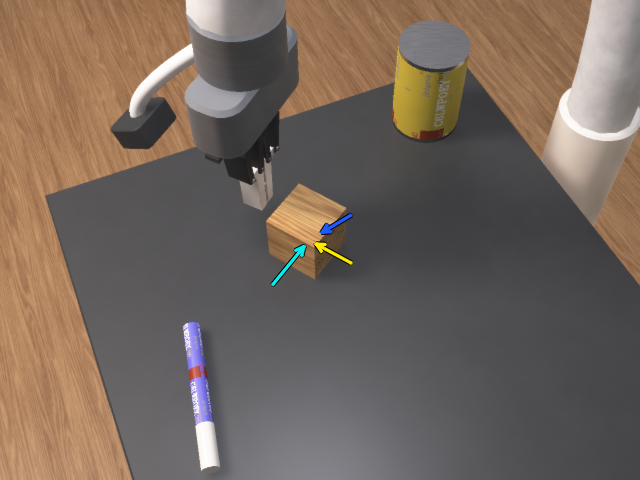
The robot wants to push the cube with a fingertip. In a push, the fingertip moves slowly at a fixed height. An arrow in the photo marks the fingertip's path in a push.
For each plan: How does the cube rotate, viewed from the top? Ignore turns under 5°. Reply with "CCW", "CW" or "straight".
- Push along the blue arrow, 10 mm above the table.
straight
